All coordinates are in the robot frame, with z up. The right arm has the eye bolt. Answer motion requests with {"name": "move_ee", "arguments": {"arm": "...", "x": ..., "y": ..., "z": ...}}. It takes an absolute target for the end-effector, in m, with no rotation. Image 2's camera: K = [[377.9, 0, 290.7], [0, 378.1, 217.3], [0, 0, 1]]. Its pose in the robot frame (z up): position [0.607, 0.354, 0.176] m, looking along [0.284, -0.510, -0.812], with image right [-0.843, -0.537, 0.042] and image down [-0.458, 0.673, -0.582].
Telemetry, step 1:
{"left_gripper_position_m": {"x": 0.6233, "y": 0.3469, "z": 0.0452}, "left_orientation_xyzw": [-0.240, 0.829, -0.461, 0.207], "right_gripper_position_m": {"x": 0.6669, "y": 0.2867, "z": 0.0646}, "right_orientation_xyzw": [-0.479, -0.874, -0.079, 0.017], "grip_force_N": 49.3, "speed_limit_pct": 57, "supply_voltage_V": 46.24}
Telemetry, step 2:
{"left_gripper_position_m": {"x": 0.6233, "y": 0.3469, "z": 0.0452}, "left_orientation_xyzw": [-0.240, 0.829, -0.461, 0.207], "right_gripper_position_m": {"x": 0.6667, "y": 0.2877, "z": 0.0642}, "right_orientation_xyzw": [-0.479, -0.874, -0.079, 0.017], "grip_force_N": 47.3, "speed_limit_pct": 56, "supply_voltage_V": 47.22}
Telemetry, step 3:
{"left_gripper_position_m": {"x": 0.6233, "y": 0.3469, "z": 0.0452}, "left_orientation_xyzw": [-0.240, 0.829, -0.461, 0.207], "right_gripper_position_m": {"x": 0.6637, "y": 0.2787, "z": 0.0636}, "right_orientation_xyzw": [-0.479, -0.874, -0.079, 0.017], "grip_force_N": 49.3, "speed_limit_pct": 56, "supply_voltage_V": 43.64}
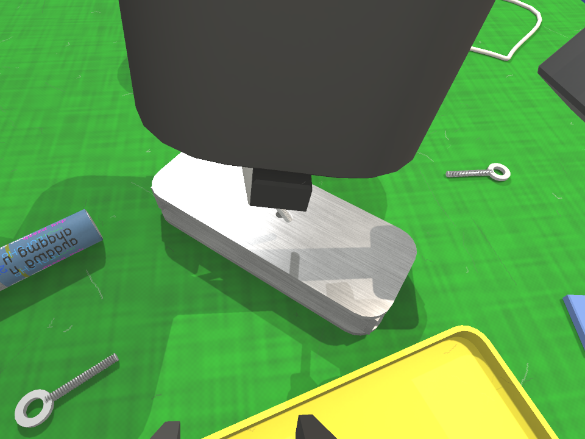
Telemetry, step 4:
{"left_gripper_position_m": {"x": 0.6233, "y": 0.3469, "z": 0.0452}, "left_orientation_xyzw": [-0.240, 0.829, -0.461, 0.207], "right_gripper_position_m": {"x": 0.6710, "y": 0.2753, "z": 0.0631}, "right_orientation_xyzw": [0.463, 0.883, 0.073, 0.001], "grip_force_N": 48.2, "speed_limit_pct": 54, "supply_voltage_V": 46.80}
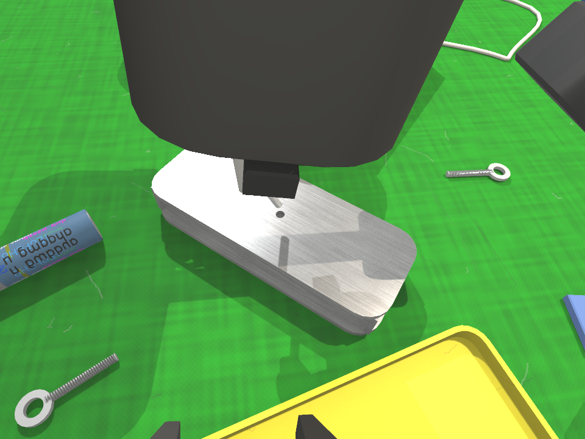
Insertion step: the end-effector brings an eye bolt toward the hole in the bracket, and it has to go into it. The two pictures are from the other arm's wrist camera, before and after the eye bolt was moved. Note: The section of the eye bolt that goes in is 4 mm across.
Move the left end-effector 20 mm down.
{"name": "move_ee", "arguments": {"arm": "left", "x": 0.6233, "y": 0.3469, "z": 0.0252}}
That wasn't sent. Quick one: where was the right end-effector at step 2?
{"x": 0.6667, "y": 0.2877, "z": 0.0642}
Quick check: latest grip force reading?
48.2 N
